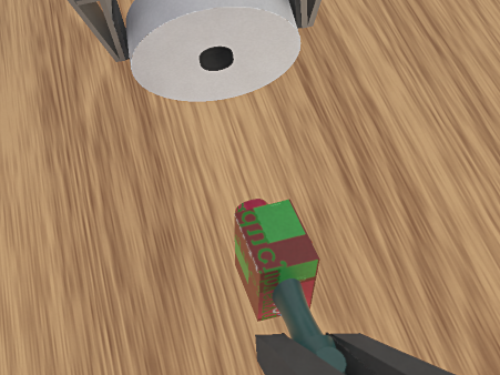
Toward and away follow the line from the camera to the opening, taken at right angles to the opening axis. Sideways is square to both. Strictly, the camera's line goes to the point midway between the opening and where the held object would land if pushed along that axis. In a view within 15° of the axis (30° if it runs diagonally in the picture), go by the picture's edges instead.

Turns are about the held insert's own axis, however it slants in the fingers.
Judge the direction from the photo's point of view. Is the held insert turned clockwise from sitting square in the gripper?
no

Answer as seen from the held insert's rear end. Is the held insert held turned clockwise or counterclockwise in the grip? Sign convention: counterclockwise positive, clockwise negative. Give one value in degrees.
9
